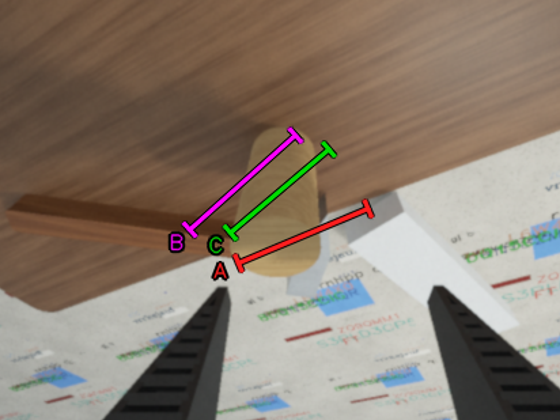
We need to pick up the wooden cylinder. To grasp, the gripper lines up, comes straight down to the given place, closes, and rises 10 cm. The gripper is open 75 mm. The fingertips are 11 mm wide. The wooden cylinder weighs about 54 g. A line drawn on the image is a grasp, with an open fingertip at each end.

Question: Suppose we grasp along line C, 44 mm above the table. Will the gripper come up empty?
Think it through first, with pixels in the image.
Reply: Open fingertips: [230, 232] and [328, 149]
Way in: clear.
The fingers overlap it by 32 mm from their tips.
Width at the pads: 38 mm
Once gripped, the pads press on it head-on.
Weight: about 54 g
Center of mass: [280, 193], 4 mm horizontally from the middle of where it's gripped
The pads can hold that.
Answer: No.
